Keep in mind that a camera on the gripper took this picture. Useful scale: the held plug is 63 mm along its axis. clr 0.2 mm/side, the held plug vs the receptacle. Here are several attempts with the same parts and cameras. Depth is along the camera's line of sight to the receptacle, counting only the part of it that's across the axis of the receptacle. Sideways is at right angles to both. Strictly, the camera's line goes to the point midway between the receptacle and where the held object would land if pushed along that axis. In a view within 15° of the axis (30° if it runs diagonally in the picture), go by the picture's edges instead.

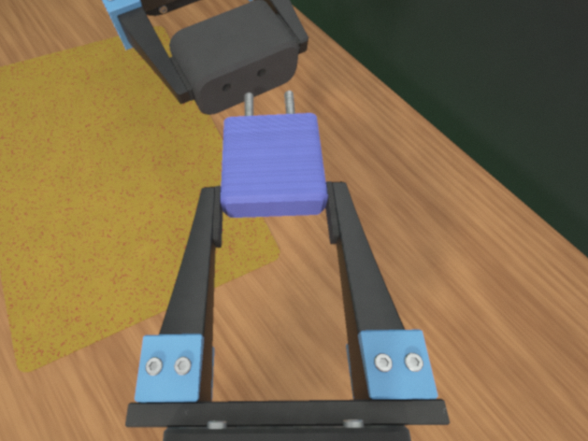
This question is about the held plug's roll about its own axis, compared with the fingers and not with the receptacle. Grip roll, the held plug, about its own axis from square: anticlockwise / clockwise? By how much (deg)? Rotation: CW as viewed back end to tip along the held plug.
0.0°

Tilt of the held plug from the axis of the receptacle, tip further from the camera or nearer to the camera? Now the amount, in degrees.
further, 18.2°

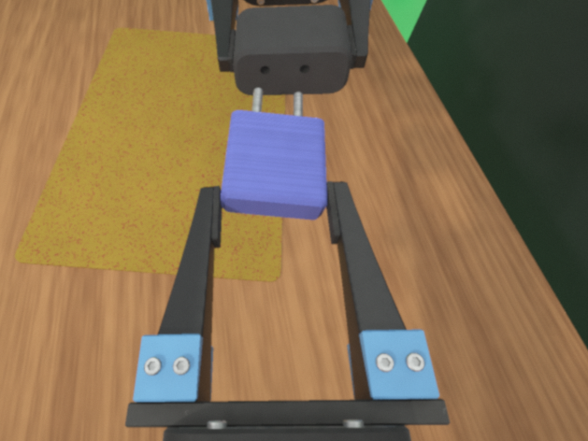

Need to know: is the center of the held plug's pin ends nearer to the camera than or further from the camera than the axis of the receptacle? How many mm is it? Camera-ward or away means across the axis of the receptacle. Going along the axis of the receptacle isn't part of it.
further, 3.5 mm

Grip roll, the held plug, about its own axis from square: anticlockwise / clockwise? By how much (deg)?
clockwise, 7.1°

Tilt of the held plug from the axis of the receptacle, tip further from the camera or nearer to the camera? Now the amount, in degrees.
nearer, 0.5°

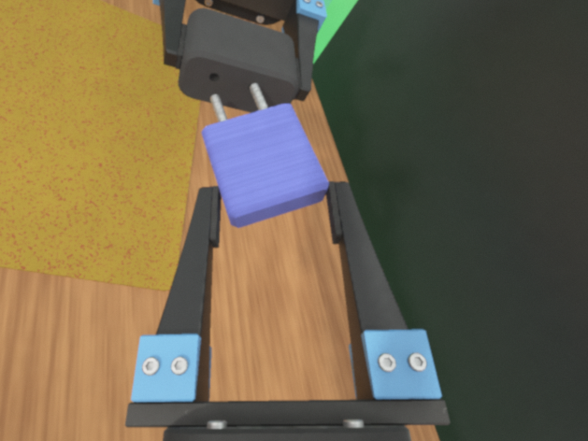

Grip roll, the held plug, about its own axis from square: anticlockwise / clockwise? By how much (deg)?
clockwise, 0.9°

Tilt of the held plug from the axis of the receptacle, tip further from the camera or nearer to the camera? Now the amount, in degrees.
nearer, 3.5°

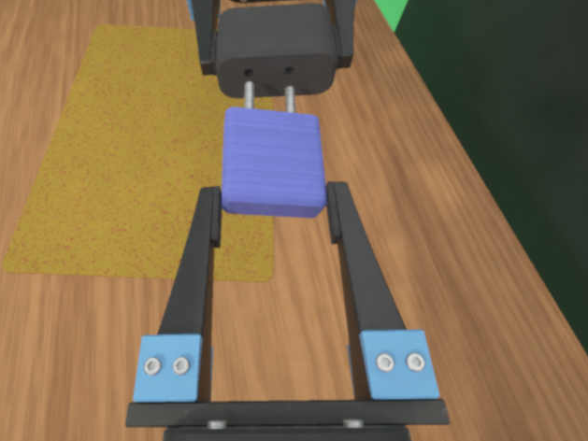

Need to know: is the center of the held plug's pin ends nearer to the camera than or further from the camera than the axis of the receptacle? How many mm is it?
further, 2.2 mm

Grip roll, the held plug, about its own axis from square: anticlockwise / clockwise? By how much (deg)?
clockwise, 12.2°

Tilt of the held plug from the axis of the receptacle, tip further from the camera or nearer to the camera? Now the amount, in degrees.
nearer, 3.1°

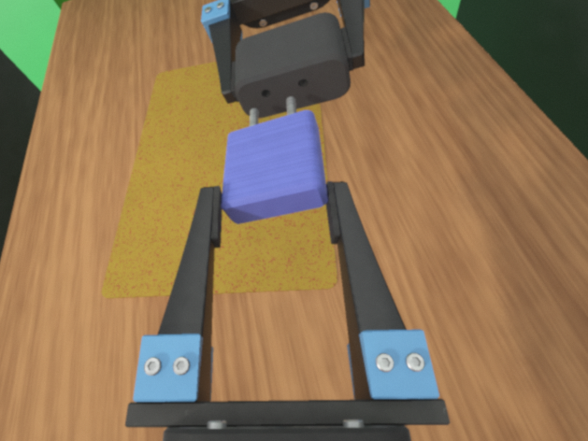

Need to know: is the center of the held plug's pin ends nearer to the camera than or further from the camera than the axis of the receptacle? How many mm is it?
further, 3.0 mm

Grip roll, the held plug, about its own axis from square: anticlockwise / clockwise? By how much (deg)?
anticlockwise, 18.6°

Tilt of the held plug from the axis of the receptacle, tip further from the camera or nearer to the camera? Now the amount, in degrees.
further, 7.2°

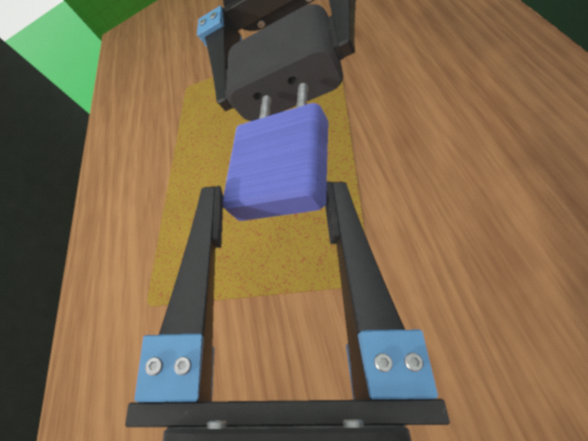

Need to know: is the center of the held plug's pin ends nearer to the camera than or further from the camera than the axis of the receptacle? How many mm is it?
nearer, 2.7 mm

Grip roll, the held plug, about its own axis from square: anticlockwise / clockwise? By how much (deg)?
anticlockwise, 26.7°

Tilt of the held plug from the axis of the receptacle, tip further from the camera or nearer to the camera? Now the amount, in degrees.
nearer, 1.0°

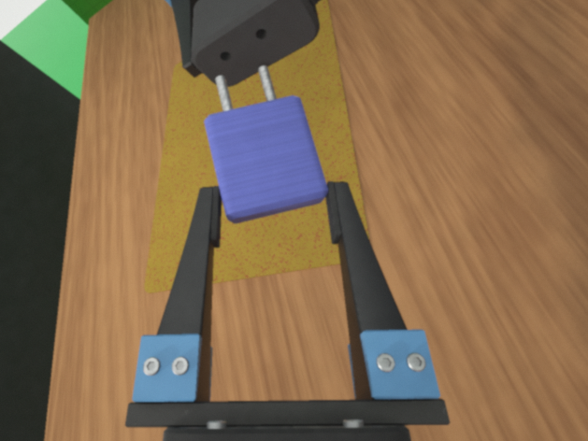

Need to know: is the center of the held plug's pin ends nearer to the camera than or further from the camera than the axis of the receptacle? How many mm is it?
further, 5.3 mm

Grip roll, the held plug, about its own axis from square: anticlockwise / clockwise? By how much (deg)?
clockwise, 1.9°

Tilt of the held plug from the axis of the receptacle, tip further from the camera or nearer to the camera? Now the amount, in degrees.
nearer, 14.5°

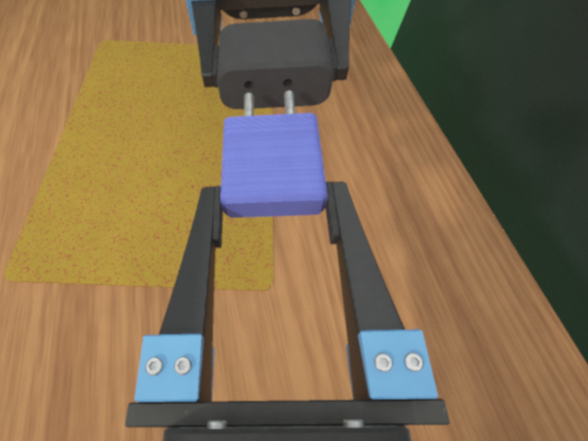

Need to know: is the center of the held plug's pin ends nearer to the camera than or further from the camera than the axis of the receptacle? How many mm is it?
0.0 mm

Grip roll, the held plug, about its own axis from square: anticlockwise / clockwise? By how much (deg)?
0.0°

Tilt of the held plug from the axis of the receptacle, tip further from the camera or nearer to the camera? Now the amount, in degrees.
0.0°
